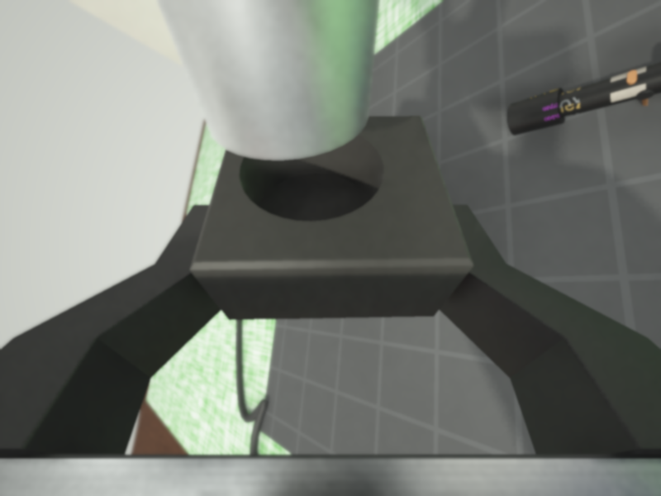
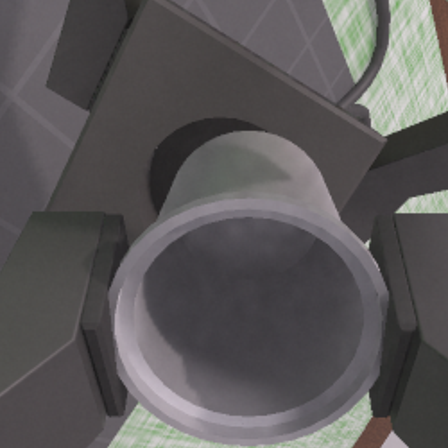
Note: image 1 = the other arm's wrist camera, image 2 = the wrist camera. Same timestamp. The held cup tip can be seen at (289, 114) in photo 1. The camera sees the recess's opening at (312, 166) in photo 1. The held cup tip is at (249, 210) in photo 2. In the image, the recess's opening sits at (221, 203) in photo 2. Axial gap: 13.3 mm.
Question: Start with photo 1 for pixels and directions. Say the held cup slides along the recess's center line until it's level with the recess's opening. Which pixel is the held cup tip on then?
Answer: (297, 181)

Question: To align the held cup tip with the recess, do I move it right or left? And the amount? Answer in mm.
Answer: 3.0 mm right

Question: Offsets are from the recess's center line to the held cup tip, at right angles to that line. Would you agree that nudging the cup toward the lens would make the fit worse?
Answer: Yes

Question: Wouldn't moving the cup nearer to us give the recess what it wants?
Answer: No

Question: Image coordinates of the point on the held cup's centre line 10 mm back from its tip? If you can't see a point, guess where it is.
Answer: (277, 33)

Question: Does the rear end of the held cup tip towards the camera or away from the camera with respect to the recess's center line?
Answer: away

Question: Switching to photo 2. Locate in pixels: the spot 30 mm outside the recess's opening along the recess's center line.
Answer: (214, 264)

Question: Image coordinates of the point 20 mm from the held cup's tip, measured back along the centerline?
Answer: (248, 269)

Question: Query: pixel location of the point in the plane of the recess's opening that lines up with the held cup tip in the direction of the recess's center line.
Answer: (248, 189)

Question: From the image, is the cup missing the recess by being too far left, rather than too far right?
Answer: No

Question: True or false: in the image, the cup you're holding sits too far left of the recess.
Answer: False
